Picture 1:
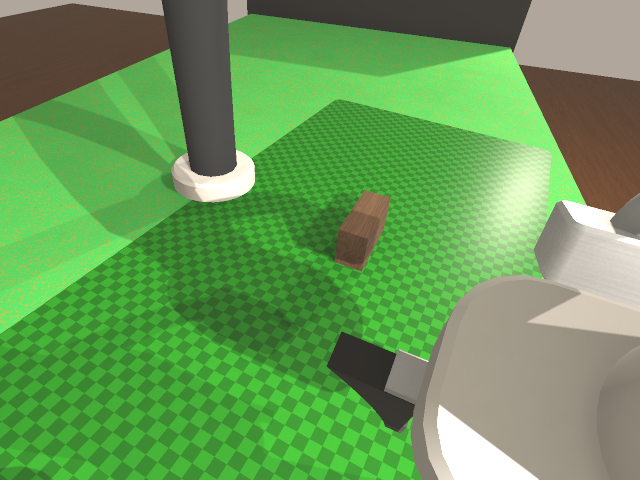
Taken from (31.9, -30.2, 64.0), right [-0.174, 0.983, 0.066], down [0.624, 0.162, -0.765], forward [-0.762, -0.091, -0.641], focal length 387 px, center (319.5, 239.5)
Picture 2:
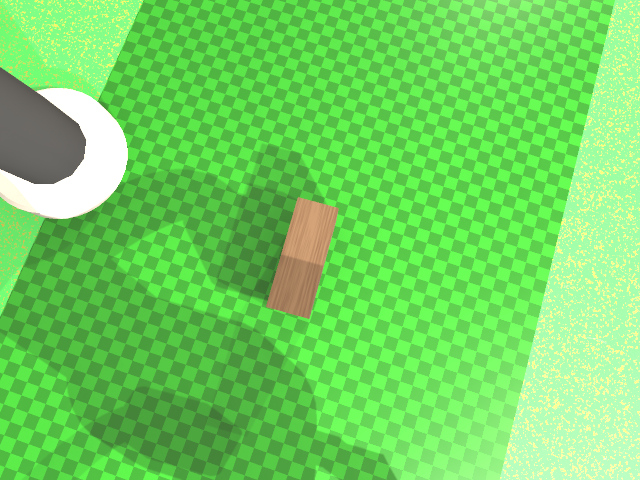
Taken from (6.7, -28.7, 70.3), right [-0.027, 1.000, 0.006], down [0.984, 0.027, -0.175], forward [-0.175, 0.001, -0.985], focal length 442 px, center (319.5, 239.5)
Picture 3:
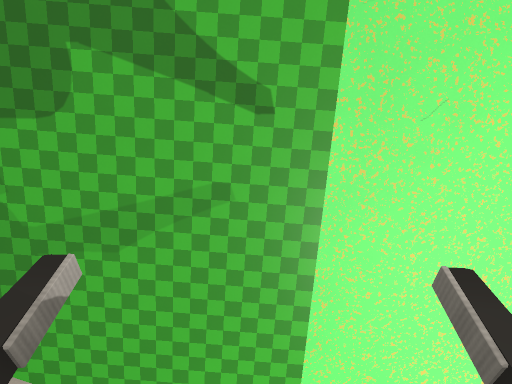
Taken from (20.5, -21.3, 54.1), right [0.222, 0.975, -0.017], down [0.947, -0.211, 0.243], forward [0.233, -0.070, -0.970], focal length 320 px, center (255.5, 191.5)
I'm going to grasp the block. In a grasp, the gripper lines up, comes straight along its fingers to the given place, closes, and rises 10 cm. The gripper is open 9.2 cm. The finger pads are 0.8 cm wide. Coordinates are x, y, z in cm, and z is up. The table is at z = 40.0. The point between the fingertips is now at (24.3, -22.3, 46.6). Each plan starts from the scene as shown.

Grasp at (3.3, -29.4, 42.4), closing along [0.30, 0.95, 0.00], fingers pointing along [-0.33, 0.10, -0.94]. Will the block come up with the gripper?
Yes

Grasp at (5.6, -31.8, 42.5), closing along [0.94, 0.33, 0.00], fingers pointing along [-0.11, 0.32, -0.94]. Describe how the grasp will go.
It slips out as the fingers close.
